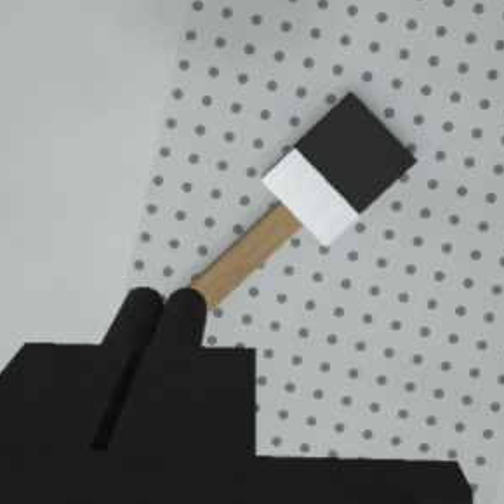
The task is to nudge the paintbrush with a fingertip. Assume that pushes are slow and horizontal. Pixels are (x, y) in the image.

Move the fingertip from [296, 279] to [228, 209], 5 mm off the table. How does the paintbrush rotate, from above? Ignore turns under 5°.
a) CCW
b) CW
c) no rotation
b
